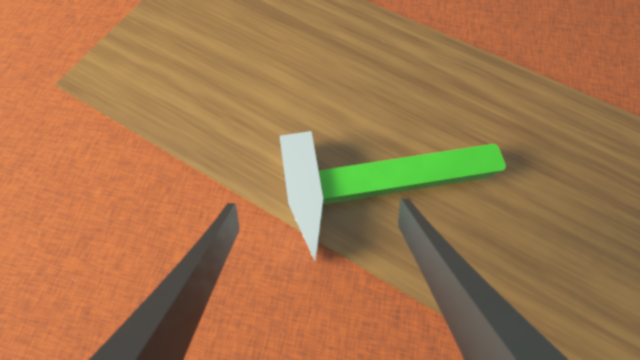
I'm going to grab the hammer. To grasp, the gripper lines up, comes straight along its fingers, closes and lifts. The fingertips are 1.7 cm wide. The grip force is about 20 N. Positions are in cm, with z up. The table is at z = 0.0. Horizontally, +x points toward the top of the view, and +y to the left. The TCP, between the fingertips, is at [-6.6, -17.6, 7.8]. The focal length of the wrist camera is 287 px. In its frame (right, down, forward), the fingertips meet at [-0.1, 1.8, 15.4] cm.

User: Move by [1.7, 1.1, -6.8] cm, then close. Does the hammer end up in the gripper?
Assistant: Yes.

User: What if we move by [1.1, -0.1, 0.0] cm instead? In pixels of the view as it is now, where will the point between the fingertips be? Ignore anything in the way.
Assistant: [319, 194]

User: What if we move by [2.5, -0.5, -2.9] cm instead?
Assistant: [326, 186]
